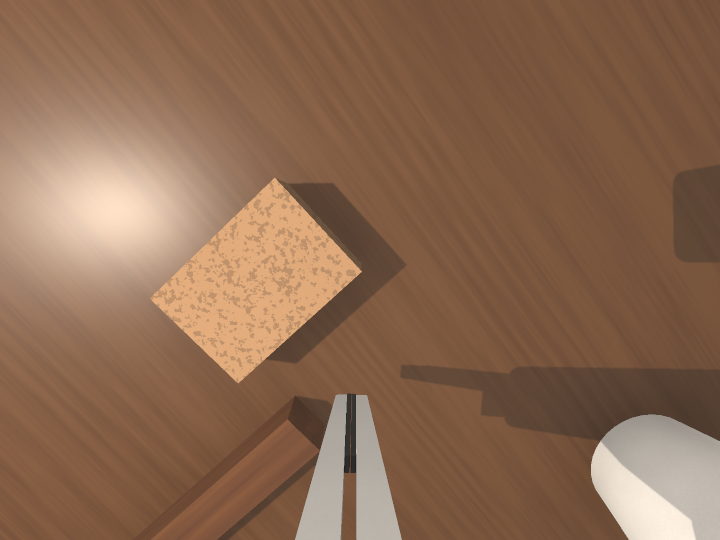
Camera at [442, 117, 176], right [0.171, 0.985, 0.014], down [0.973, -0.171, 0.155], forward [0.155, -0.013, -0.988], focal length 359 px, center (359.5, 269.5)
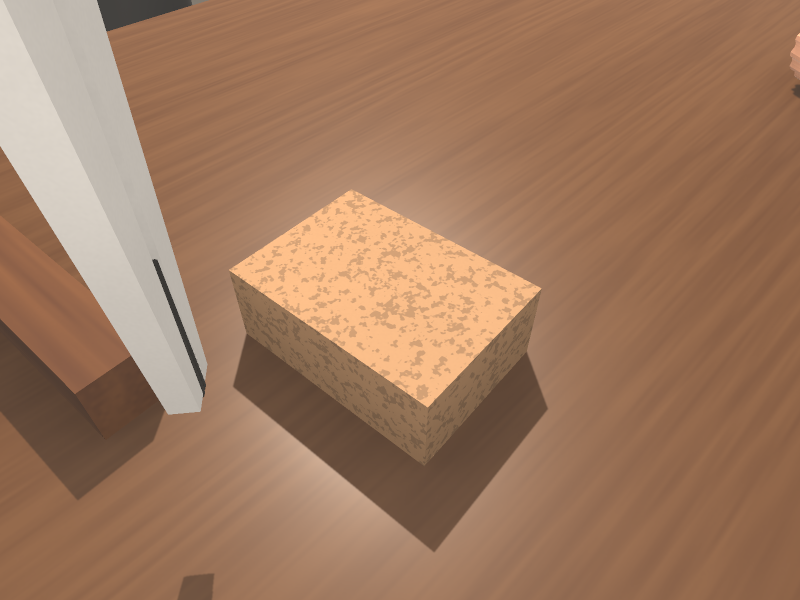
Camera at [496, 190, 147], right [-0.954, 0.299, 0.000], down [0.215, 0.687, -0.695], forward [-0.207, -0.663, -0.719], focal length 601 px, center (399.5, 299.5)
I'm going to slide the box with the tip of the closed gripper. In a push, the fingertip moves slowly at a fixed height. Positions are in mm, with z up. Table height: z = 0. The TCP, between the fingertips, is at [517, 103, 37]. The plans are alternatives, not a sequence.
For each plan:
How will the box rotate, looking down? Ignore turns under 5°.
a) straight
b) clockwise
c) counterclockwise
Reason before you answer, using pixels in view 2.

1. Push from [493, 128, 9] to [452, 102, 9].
Center of mass: [383, 312]
Path: [335, 522] to [457, 392]
Looking along the push, its line passes 33 mm right of the center of mass.
Pushing on the right turns it counterclockwise.
Answer: c

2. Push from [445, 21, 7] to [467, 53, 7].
Center of mass: [383, 312]
Path: [396, 220] to [361, 289]
Looking along the push, its line passes 12 mm right of the center of mass.
Pushing on the right turns it counterclockwise.
Answer: c
